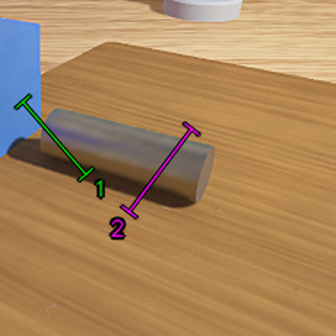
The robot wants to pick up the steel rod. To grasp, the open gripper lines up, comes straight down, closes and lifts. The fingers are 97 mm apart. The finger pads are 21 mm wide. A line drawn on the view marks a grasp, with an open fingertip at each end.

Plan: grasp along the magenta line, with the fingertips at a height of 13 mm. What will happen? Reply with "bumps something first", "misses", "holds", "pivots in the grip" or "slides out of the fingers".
holds
